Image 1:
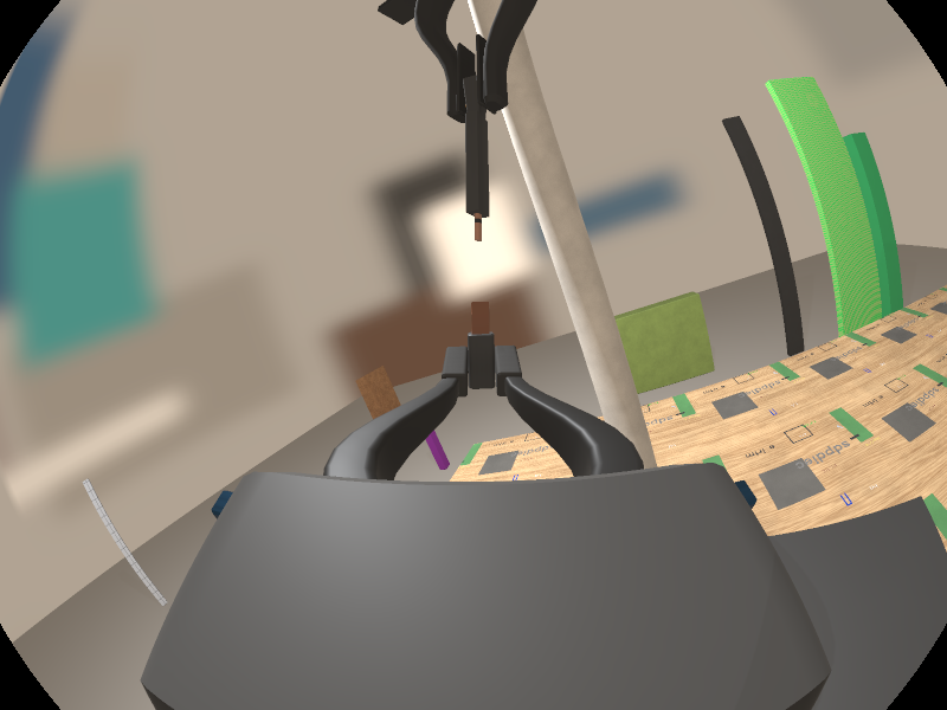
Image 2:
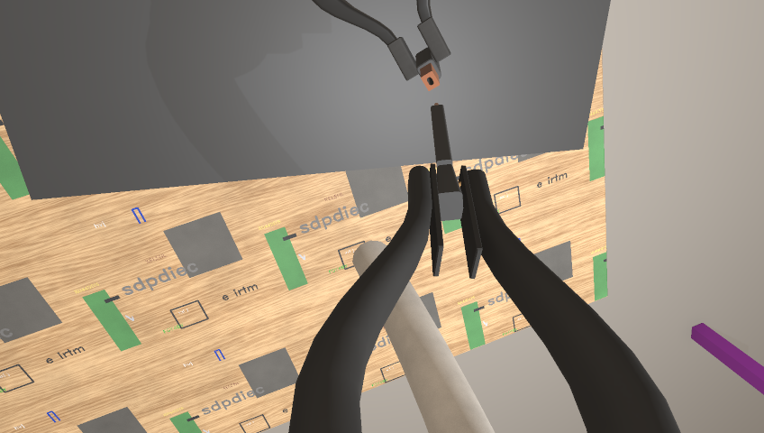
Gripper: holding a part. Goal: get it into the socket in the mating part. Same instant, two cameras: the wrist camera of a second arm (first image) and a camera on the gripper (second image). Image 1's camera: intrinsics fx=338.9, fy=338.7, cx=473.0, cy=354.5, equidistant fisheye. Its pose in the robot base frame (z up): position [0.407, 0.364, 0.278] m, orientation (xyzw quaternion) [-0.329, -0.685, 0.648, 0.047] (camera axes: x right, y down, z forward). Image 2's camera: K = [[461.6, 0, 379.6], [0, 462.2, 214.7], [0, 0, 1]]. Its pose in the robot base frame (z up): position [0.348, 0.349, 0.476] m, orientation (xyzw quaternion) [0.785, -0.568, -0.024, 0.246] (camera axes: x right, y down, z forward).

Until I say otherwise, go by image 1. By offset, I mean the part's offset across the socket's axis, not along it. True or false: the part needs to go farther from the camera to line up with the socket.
False
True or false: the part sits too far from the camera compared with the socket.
True
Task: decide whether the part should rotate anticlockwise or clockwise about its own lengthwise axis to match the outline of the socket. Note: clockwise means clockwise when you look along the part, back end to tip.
Anticlockwise
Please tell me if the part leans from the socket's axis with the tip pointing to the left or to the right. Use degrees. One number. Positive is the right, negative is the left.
-1
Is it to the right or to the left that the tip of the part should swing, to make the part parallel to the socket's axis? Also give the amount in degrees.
1° right
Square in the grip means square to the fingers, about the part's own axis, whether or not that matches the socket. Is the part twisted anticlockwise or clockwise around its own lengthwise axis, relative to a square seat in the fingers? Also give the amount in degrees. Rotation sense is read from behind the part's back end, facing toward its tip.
Hard to tell from this view: probably between 1° anticlockwise and 33° anticlockwise. I'd look again from closer, or from another side.
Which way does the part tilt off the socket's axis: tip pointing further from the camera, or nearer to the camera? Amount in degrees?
1° nearer
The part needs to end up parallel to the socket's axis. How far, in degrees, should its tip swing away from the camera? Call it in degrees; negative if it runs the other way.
1
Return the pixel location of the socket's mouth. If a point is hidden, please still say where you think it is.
(480, 301)
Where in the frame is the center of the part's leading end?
(478, 240)
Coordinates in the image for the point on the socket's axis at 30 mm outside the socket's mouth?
(477, 215)
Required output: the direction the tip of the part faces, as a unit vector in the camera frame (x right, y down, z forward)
[0.01, 0.99, 0.14]
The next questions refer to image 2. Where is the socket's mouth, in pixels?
(430, 81)
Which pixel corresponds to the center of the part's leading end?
(436, 106)
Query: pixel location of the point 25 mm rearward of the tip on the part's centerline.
(440, 135)
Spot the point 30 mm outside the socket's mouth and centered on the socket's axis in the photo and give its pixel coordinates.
(434, 109)
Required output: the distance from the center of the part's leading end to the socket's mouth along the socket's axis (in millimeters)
22
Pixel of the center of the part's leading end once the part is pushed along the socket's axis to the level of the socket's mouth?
(433, 86)
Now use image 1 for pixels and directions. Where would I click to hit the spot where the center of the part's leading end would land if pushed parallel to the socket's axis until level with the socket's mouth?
(480, 301)
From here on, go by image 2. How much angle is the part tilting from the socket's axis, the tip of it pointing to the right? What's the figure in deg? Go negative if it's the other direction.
1
